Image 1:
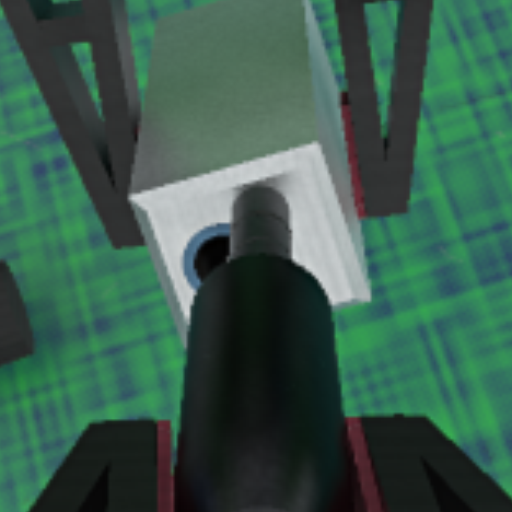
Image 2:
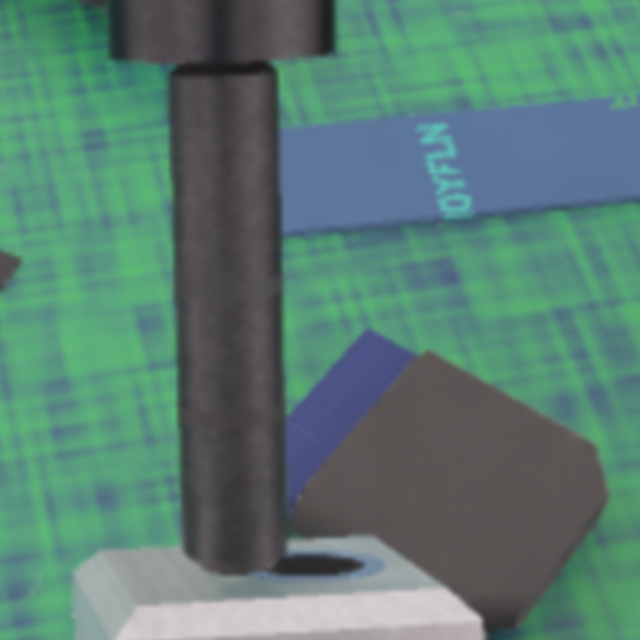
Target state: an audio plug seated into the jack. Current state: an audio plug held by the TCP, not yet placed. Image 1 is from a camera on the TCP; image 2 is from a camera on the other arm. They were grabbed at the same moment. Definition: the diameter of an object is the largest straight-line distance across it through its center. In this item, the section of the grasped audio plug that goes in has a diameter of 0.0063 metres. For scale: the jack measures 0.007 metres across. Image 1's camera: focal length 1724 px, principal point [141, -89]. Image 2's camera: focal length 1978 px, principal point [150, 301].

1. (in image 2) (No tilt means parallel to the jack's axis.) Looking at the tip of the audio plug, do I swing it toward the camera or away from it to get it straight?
Toward
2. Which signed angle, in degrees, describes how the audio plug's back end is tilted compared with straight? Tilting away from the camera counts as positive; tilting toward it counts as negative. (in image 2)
-6°
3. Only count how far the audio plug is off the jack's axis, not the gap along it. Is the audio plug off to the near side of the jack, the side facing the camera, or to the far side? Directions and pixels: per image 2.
near
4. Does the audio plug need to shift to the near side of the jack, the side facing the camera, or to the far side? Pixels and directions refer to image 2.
far
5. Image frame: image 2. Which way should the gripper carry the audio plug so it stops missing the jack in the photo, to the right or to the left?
It should carry it to the right.
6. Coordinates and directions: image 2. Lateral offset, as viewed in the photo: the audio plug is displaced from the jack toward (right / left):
Left
